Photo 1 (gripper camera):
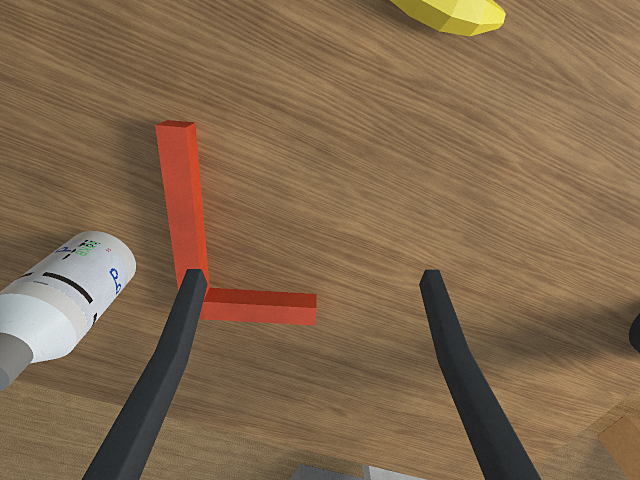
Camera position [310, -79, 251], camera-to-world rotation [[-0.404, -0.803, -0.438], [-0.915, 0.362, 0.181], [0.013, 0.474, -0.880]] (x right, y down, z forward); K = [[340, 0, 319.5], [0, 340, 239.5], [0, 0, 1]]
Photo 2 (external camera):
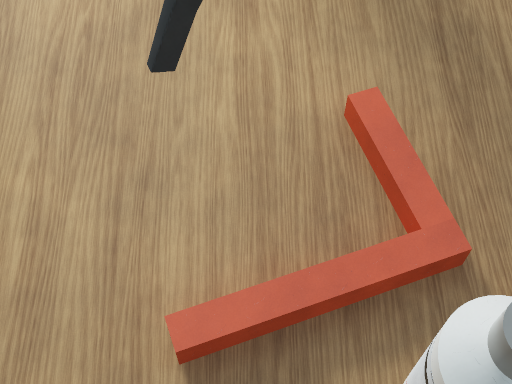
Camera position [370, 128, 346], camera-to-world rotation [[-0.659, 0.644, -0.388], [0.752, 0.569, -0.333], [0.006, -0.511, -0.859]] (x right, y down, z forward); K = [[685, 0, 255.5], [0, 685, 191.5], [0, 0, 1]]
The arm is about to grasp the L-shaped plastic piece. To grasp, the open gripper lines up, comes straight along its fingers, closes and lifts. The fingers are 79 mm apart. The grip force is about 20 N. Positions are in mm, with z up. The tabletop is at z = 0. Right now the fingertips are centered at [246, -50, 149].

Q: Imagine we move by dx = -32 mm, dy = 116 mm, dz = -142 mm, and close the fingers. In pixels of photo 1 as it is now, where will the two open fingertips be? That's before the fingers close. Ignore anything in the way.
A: [155, 256] and [250, 256]

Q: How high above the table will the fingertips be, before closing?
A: 7 mm

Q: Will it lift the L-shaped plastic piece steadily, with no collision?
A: Yes.
